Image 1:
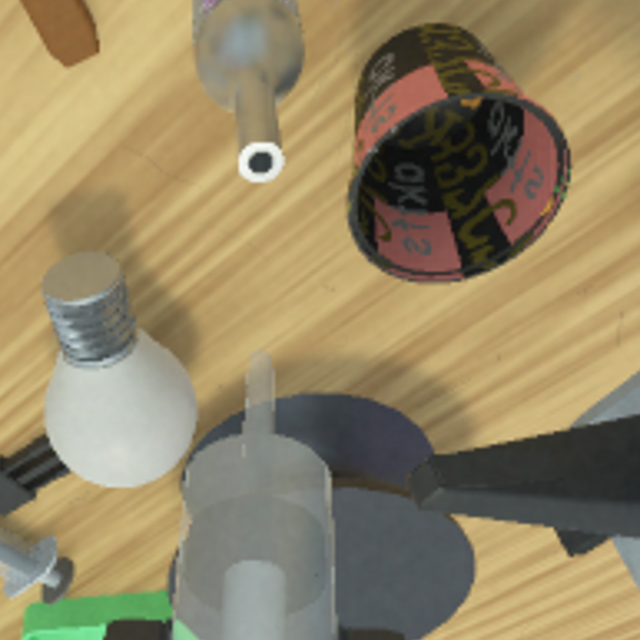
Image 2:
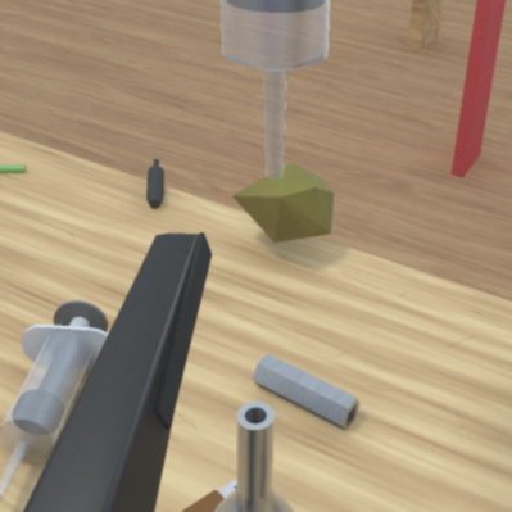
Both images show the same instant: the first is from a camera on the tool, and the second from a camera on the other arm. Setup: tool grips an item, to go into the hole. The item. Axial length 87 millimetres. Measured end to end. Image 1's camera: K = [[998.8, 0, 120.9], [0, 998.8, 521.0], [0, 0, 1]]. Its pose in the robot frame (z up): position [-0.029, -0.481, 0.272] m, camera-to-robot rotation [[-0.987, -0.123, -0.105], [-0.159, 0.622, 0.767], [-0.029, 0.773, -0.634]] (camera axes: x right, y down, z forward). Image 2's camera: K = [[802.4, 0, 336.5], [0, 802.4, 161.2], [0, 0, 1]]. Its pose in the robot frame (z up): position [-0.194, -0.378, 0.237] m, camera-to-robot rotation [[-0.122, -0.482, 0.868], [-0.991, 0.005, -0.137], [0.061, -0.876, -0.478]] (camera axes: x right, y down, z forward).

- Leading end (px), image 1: [260, 358]
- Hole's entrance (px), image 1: [260, 162]
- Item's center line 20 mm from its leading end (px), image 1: [257, 459]
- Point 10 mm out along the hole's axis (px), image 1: [264, 193]
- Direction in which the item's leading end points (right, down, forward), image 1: [0.11, -0.77, 0.63]
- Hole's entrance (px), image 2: [255, 415]
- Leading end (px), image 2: [274, 175]
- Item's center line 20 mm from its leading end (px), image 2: [275, 75]
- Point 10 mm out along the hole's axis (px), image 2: [256, 381]
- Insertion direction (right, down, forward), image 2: [-0.06, 0.88, 0.48]
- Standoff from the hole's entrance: 58.5 mm
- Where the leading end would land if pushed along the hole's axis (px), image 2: [268, 400]
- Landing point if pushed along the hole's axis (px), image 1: [241, 143]

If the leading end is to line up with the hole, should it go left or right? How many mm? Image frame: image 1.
3.1 mm right

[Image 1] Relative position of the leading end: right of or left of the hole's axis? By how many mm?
3.1 mm left

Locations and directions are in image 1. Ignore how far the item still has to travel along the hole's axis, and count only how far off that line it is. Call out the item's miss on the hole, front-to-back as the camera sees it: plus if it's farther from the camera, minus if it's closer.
-4.4 mm

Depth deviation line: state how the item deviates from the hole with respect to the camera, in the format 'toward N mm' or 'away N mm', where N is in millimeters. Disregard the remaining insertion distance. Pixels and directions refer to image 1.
toward 4.4 mm
